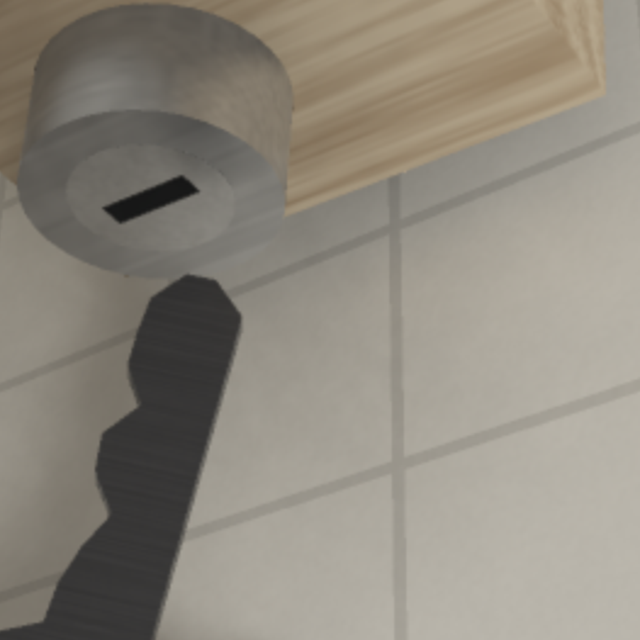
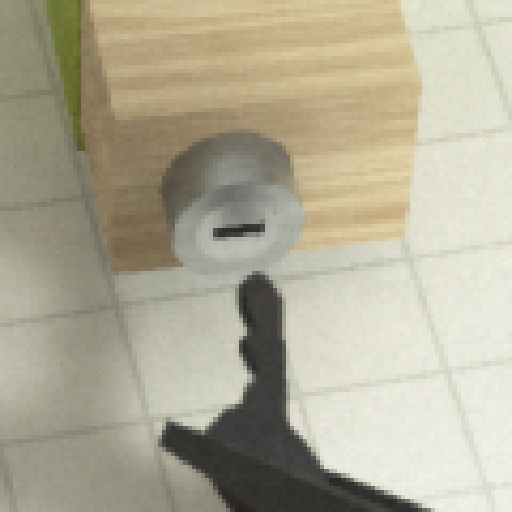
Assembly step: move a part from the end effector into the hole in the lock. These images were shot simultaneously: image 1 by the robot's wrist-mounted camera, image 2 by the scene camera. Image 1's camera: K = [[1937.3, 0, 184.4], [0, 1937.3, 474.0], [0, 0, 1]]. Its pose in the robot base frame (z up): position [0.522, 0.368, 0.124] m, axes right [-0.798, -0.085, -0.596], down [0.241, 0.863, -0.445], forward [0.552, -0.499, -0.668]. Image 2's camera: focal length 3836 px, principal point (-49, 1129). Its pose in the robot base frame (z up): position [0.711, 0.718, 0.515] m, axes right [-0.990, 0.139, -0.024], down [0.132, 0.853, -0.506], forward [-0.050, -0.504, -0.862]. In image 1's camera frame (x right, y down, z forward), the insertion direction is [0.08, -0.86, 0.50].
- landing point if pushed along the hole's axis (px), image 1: (207, 221)
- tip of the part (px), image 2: (258, 278)
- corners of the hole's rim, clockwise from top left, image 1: (100, 207), (182, 173), (201, 191), (120, 224)
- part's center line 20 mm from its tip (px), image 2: (262, 362)
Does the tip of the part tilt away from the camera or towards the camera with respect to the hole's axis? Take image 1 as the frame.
towards
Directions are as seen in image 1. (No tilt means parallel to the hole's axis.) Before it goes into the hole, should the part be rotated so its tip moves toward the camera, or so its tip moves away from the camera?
It should be rotated so its tip moves away from the camera.
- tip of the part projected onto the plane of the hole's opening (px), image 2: (251, 249)
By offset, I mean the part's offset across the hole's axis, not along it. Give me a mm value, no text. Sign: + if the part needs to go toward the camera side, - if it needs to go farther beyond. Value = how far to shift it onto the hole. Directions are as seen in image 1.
2.1
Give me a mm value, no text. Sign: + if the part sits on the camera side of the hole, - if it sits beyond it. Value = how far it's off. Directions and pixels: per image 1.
-2.1
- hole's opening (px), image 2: (238, 230)
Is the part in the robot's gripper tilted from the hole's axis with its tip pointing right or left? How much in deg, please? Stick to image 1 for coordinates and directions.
9 deg right
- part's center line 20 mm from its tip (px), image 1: (141, 488)
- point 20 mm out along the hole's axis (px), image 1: (127, 397)
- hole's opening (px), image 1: (150, 199)
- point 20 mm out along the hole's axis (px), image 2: (259, 318)
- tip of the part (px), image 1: (201, 284)
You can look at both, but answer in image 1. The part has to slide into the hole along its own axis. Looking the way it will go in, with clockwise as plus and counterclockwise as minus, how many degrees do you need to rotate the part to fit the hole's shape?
-37°
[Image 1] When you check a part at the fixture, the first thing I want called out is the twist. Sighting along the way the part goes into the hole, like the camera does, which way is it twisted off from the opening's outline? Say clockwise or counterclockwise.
clockwise
